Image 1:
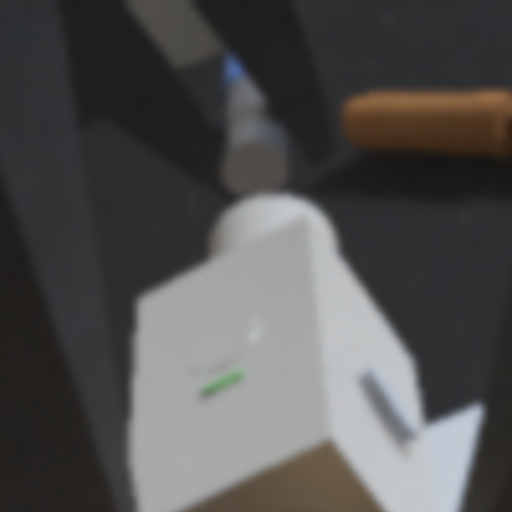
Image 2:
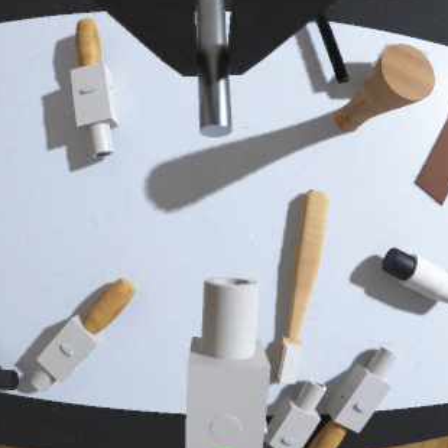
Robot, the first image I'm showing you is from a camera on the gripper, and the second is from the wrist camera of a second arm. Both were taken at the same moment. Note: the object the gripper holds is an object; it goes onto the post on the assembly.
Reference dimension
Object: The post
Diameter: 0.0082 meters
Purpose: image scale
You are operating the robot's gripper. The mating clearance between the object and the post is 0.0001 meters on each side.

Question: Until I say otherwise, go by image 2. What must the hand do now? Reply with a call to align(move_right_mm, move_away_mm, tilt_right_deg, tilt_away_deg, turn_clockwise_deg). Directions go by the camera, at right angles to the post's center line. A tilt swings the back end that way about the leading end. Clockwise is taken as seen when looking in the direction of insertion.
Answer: align(-2.2, 0.3, 5, -10, 0)
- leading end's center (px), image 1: (272, 245)
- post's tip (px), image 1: (254, 170)
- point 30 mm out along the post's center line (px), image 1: (255, 239)
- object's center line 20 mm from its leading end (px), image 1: (279, 346)
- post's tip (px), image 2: (215, 131)
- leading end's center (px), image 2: (231, 281)
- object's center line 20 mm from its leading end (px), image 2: (227, 362)
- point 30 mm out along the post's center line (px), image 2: (220, 252)
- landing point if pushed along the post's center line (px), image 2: (224, 130)
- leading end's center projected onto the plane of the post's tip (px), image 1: (268, 159)
